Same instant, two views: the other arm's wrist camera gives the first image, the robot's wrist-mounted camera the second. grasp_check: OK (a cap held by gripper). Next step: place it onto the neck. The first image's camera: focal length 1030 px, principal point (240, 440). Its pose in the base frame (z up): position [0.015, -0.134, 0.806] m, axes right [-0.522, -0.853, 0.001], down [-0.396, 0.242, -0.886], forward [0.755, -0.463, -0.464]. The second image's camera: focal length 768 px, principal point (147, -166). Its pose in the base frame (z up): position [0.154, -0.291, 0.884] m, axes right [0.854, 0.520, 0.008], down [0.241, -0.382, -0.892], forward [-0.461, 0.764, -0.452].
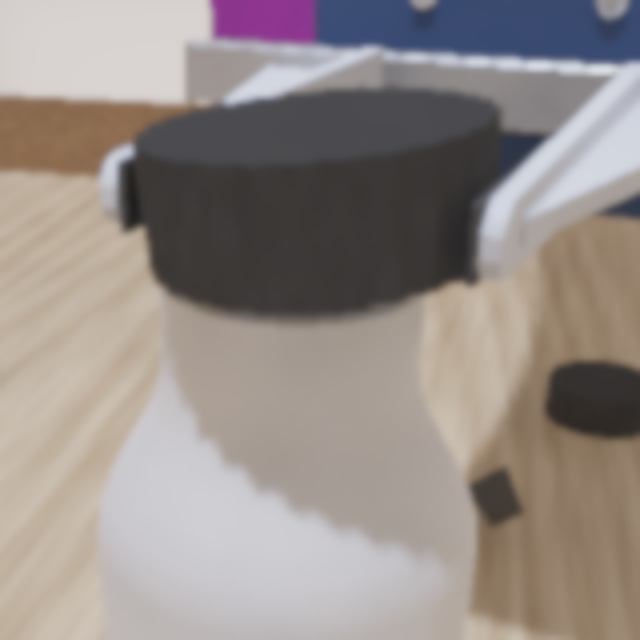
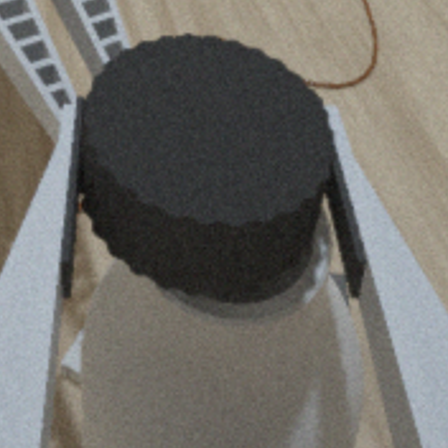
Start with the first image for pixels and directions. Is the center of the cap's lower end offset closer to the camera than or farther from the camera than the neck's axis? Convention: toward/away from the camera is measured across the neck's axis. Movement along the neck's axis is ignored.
closer
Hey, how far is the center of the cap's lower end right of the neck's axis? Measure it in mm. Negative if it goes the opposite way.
3.6
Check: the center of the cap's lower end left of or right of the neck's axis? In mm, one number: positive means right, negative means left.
3.6
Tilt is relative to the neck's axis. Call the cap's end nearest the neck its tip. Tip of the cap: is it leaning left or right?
Right.
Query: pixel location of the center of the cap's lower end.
(321, 251)
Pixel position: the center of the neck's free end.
(292, 271)
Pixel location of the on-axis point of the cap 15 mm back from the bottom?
(313, 126)
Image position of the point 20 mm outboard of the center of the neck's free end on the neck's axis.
(296, 112)
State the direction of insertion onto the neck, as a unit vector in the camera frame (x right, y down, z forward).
[0.00, 0.89, 0.46]
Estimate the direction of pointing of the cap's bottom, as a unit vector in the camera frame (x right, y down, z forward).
[0.09, 0.88, 0.46]
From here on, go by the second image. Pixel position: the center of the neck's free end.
(231, 222)
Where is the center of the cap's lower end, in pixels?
(197, 182)
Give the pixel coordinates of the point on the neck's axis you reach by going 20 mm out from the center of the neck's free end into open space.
(238, 140)
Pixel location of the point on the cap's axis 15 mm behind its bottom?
(208, 118)
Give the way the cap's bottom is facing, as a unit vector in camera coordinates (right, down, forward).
[-0.09, 0.91, 0.41]
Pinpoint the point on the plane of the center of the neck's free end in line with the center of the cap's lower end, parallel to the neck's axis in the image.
(196, 200)
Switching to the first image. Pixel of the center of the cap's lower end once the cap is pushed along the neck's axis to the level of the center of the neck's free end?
(319, 288)
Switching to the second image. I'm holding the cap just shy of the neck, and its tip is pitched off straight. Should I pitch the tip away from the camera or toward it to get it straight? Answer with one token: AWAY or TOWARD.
AWAY
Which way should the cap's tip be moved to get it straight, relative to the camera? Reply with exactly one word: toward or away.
away
